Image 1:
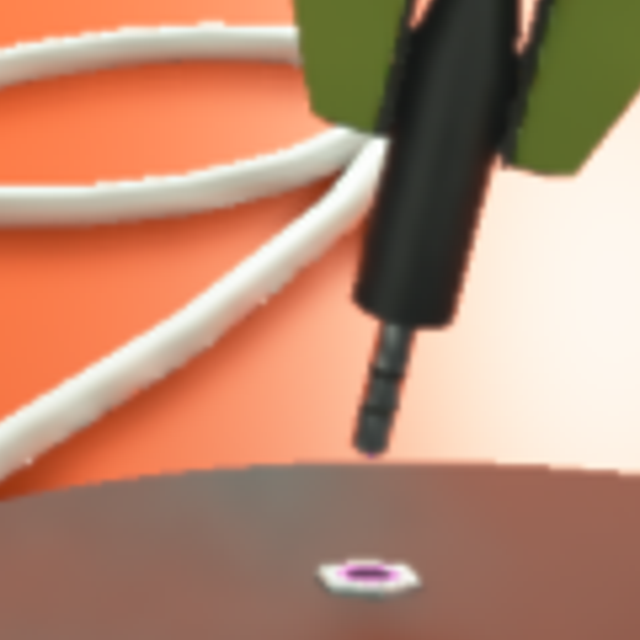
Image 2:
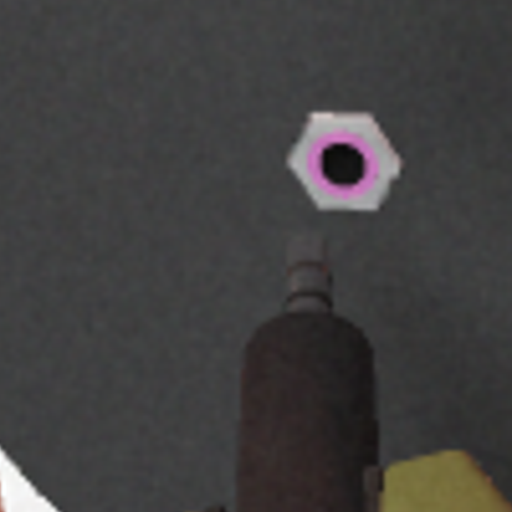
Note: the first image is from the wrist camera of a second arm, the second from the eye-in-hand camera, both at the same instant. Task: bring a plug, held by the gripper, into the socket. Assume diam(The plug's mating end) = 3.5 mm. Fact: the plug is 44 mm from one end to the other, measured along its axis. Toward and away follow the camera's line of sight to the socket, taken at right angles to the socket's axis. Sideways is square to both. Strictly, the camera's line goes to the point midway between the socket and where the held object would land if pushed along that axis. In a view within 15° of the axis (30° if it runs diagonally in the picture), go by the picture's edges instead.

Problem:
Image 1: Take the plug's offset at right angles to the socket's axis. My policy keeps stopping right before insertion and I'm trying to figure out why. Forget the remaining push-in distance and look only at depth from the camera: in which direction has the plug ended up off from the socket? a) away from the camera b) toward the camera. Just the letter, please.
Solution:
b
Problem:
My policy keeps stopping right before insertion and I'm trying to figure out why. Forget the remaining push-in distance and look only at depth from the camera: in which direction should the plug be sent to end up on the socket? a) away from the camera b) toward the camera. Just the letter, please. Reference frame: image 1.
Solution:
a
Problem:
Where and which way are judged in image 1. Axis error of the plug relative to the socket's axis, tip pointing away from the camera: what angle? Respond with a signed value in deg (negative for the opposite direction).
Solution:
13.4
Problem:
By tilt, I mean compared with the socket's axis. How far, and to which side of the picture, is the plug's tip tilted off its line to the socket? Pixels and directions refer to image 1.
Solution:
10.4° to the left
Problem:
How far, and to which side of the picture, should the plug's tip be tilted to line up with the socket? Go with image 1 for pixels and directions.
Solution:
10.4° to the right
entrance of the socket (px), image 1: (369, 574)
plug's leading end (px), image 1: (367, 451)
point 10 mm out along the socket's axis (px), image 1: (373, 467)
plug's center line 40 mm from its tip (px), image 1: (473, 17)
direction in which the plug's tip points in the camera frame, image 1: [-0.23, 0.89, 0.39]
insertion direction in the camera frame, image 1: [-0.05, 0.98, 0.18]
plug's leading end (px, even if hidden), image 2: (308, 246)
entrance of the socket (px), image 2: (342, 164)
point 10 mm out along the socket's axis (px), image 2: (313, 215)
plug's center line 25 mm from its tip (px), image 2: (308, 469)
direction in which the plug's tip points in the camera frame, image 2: [0.00, -0.59, 0.81]
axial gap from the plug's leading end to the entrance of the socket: 11.8 mm
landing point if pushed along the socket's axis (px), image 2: (343, 185)
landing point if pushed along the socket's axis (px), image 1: (363, 579)
